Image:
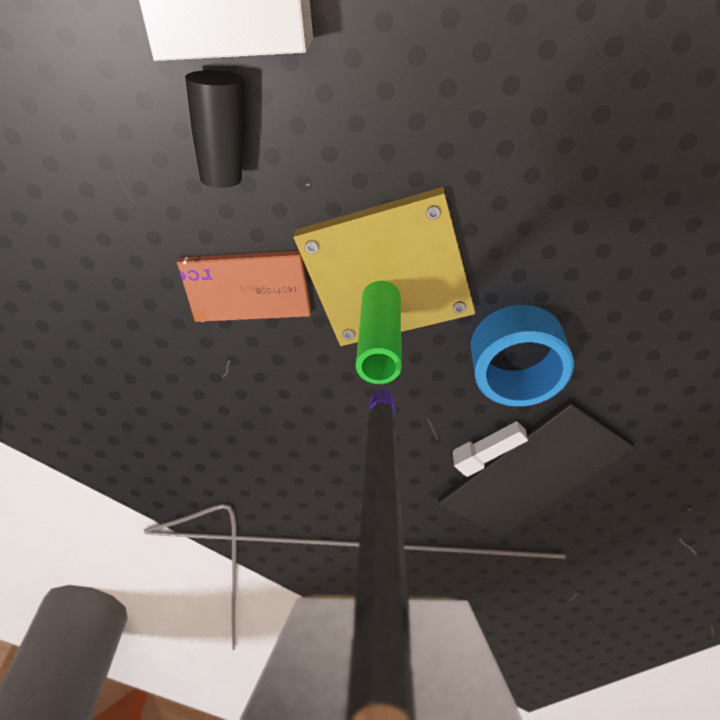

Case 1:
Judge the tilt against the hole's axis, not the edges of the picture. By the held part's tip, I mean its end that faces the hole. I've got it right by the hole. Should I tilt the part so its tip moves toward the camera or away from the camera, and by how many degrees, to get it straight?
Tip toward the camera, 27°
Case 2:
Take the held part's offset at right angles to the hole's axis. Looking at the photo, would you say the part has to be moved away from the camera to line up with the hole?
No
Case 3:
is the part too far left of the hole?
no
